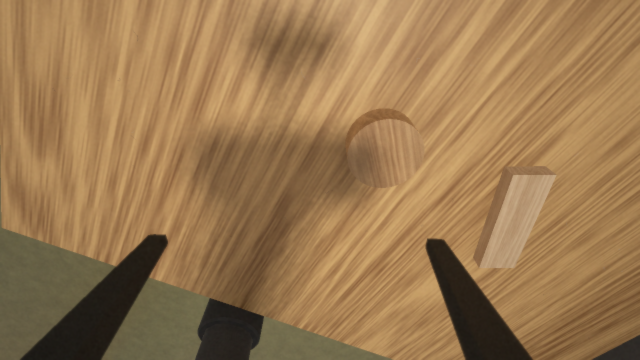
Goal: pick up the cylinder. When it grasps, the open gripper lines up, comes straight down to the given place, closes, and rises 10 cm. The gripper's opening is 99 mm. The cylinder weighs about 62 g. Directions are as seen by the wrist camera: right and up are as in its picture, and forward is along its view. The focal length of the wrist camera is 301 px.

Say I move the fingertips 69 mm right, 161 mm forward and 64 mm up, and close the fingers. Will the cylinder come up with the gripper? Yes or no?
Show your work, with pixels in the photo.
Open fingertips: [331, 134] and [439, 135]
Their height above the table: 12 mm
Way in: clear.
The fingers overlap it by 16 mm from their tips.
Width at the pads: 65 mm
Once gripped, the pads press on it about 20° from head-on.
Weight: about 62 g
Center of mass: [383, 148], 13 mm horizontally from the middle of where it's gripped
The pads can hold that.
Answer: Yes

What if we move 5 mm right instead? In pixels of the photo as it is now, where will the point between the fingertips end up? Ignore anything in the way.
[308, 240]

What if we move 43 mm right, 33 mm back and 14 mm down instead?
[443, 316]

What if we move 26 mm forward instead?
[300, 229]
